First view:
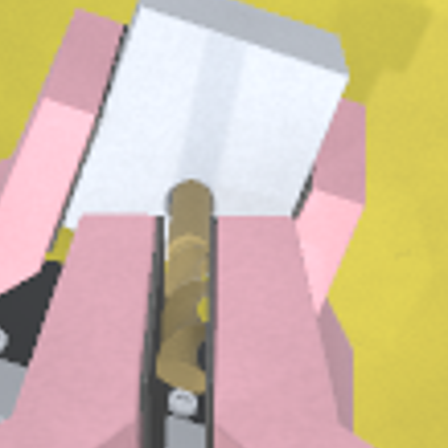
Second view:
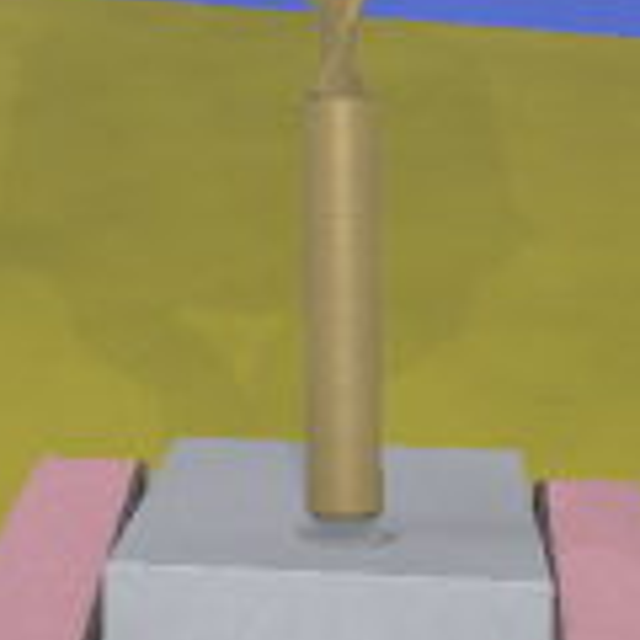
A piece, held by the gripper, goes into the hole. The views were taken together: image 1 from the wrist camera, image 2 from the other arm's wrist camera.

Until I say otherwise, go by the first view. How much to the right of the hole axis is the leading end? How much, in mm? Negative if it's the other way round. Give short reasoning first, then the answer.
Leading end at [191, 198], hole at [190, 205]
Gap along the axis ≈ 0.5 mm
Pushed straight in, it lands at [192, 196]
Its miss has a component of 1.3 px right
Scale that way ≈ 7.84 px/mm
Offset = 1.3 / 7.84 = 0.2 mm
So: +0.2

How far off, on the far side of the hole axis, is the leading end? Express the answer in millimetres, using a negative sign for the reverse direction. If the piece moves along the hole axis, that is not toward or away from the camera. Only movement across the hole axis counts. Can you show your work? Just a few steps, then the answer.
The first view: leading end at [191, 198], hole at [190, 205]
The second view: leading end at [345, 517], hole at [347, 531]
Let g be the gap along the axis, d the offset away from the first view's camera, and s the offset to the right in the first view
s ≈ 0.2 mm
In the first view it looks -1.0 mm out along the axis: 0.42 g + 0.91 d = -1.0
In the second view it looks 0.9 mm out along the axis: 0.96 g - 0.28 d + 0.08 s = 0.9
Solving: g = 0.5 mm, d = -1.3 mm
So: -1.3

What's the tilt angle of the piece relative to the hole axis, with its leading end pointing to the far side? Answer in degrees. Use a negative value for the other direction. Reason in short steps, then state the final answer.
If it were straight, the piece would be seen about 24° from end-on
It's seen about 13° from end-on
Its rear end leans 24 - 13 = 11° to the near side, so its leading end points to the far side
So: +11
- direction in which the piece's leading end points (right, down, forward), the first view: [0.06, -0.09, 0.99]
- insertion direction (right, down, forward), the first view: [0.07, -0.28, 0.96]
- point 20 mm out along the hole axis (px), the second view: [357, 228]
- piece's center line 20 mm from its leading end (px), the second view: [341, 215]
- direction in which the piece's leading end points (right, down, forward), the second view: [0.01, 1.00, -0.07]
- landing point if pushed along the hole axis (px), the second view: [345, 525]

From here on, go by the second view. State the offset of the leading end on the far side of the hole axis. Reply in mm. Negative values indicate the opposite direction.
+1.3
